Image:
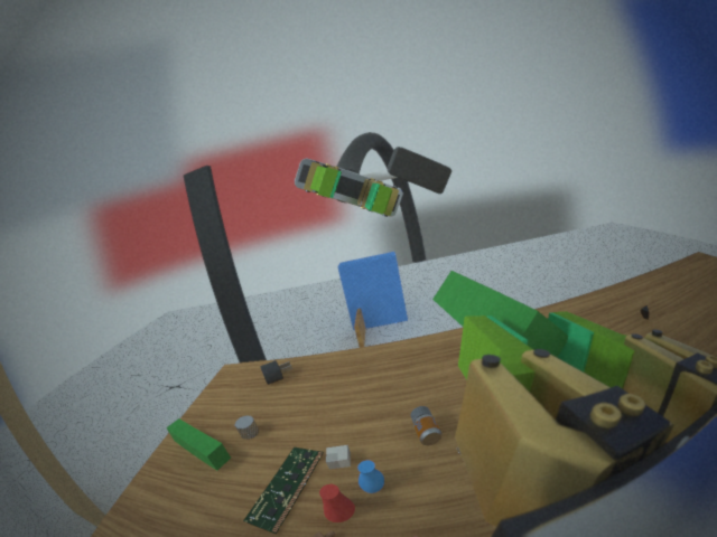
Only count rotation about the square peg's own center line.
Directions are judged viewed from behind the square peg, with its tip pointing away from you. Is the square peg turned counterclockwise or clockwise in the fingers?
Clockwise
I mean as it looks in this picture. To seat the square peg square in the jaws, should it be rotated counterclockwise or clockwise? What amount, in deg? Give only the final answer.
Counterclockwise, 31 deg
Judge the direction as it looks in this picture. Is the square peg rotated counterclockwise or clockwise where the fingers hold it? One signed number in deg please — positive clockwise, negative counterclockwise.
31
